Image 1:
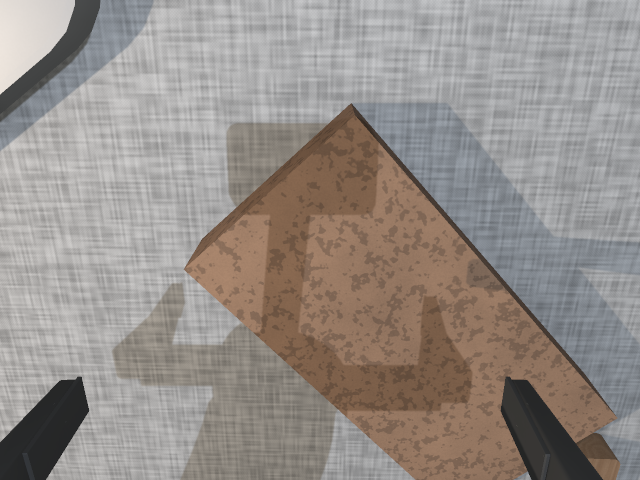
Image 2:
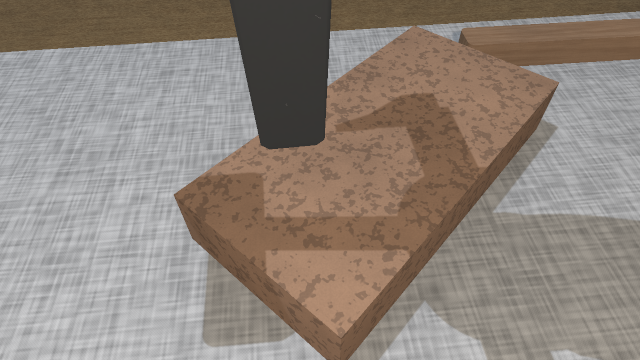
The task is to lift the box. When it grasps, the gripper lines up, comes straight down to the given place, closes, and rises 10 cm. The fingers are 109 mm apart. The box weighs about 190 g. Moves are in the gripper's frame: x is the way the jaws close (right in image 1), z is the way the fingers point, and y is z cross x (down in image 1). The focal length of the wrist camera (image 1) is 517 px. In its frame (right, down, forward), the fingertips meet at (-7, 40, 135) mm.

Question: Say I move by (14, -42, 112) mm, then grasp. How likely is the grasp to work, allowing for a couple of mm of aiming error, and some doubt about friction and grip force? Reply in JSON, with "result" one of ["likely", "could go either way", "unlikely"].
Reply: {"result": "unlikely"}

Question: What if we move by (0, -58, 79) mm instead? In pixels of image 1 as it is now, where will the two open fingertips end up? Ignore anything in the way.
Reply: (151, 120) and (453, 117)

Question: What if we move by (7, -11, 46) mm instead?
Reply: (160, 278) and (486, 277)
